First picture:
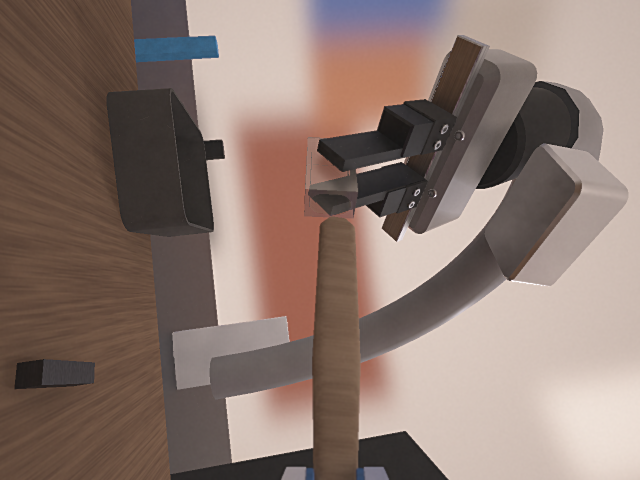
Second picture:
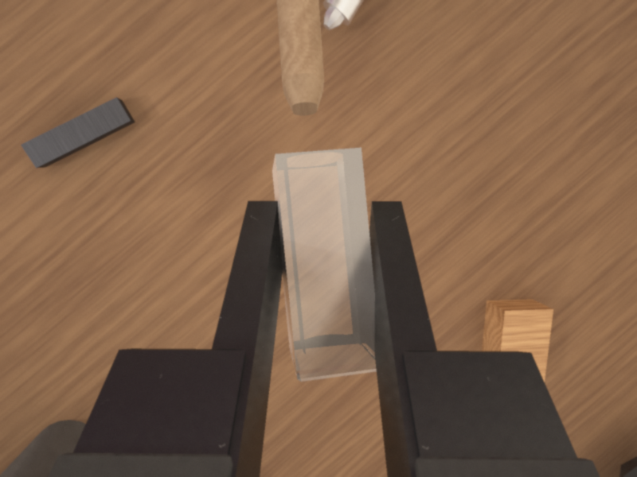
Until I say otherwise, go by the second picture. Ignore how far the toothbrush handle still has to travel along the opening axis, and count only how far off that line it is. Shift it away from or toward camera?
Away
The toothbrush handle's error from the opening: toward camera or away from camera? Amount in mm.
Toward camera, 2.9 mm.
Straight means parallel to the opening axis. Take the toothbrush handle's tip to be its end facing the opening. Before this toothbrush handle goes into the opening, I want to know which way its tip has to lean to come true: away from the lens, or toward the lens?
Away from the lens
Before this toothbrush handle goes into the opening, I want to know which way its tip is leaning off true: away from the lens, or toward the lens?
Toward the lens
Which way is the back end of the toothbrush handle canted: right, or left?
It's canted right.
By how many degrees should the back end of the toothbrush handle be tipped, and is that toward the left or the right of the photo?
2°, toward the left.
